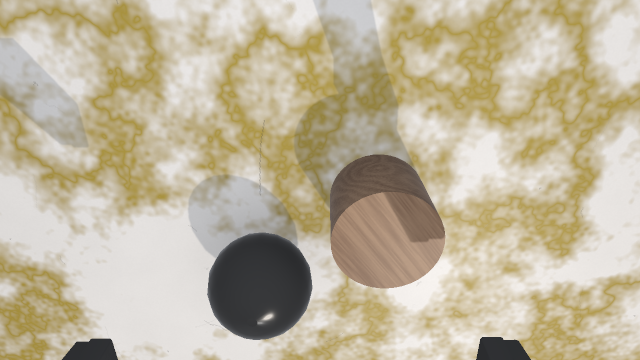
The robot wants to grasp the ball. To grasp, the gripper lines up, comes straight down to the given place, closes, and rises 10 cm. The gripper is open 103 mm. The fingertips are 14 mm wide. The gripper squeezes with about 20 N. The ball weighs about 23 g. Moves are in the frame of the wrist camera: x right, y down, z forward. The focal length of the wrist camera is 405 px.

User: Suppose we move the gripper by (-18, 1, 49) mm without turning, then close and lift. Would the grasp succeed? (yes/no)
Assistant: yes

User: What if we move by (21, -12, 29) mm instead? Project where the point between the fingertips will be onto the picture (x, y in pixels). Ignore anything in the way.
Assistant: (358, 291)

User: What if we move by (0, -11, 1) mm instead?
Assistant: (296, 319)
